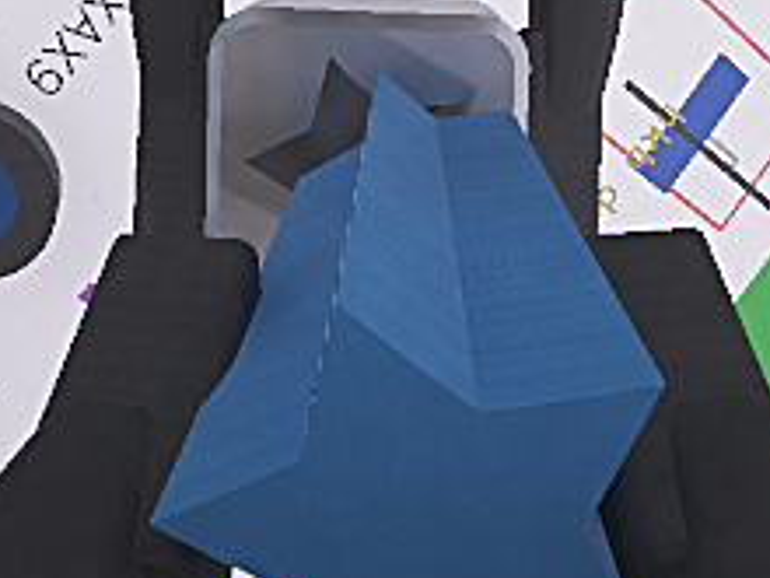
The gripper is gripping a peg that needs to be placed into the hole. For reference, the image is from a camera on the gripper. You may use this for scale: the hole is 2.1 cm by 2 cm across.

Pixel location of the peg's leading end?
[416, 177]

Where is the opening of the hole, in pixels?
[362, 168]

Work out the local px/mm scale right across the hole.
10.9

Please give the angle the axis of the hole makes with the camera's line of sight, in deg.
13.8°

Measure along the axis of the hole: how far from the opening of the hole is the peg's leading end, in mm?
Hard to tell when looking along the axis: probably 0 to 10 mm. A look from the side would settle it.

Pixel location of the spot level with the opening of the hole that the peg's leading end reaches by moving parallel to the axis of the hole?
[416, 171]

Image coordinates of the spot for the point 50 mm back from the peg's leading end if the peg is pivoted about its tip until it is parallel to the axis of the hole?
[425, 441]

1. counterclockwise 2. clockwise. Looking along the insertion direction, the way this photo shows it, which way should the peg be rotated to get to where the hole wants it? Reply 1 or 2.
2

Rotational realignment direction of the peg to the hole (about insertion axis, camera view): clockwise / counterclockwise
clockwise

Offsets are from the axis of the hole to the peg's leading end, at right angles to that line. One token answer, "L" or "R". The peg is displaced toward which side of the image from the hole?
R

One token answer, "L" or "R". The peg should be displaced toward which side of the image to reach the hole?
L
